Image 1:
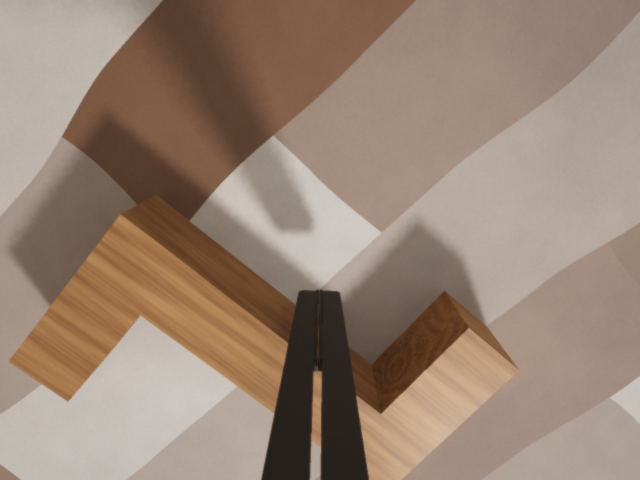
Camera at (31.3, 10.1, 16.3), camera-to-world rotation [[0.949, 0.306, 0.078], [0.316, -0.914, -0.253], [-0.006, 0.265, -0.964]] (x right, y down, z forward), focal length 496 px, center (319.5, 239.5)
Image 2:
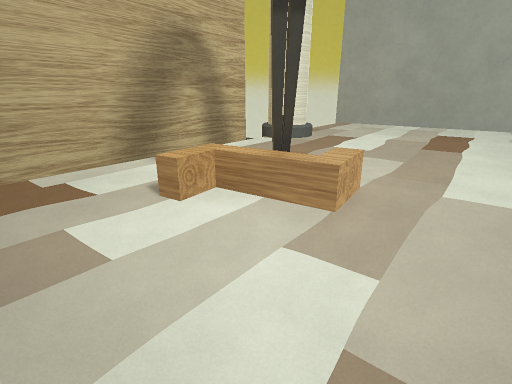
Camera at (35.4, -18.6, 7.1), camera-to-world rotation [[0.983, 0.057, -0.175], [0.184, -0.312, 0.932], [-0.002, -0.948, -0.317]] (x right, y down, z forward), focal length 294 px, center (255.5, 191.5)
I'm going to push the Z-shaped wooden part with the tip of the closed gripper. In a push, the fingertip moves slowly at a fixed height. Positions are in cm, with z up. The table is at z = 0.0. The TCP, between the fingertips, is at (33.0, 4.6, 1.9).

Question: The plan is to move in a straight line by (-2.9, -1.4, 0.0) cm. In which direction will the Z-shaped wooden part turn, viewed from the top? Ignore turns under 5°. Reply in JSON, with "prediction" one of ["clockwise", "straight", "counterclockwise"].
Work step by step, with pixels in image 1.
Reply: The push goes from (319, 295) to (215, 308).
In image 1, it goes mostly left.
The center of mass is at (268, 342). Projected to the push's height, it's at (267, 348).
The push's line passes above the center of mass.
Pushing left, above the center of mass, turns it counterclockwise.
Answer: {"prediction": "counterclockwise"}

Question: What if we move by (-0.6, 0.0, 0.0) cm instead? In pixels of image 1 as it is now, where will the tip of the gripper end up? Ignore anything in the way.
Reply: (301, 289)

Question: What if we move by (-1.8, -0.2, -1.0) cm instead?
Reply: (265, 274)
